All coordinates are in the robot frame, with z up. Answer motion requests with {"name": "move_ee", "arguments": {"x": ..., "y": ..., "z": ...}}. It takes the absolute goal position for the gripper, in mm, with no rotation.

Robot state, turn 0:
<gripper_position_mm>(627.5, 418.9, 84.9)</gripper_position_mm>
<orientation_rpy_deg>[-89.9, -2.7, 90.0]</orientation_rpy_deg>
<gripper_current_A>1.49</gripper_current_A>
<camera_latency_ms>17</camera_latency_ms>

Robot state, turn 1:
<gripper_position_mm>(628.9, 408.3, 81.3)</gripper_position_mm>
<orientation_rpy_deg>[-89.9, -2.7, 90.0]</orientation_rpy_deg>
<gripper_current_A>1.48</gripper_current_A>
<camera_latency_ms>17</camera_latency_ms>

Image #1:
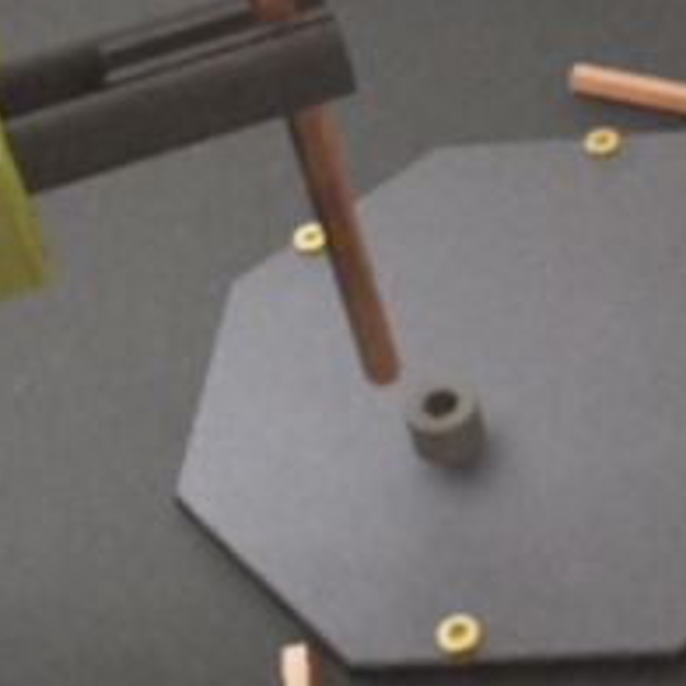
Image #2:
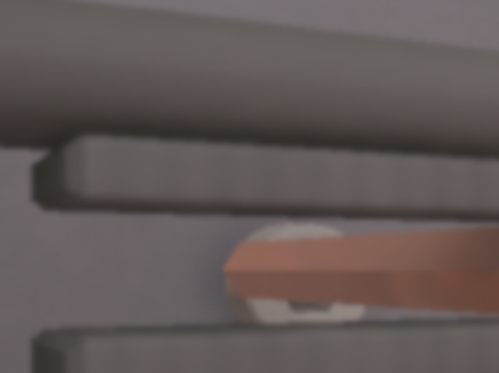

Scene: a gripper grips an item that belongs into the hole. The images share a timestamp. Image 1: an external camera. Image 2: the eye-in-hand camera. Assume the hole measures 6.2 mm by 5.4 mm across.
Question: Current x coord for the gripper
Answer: 628.9

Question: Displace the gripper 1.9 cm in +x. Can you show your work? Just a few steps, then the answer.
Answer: Now at (628.9, 408.3, 81.3)
Move by (19.0, 0.0, 0.0)
x: 628.9 + 19.0 = 647.9
y: 408.3 + 0.0 = 408.3
z: 81.3 + 0.0 = 81.3
Answer: {"name": "move_ee", "arguments": {"x": 647.9, "y": 408.3, "z": 81.3}}

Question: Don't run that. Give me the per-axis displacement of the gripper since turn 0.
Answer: (1.4, -10.6, -3.6)

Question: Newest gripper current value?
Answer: 1.48 A
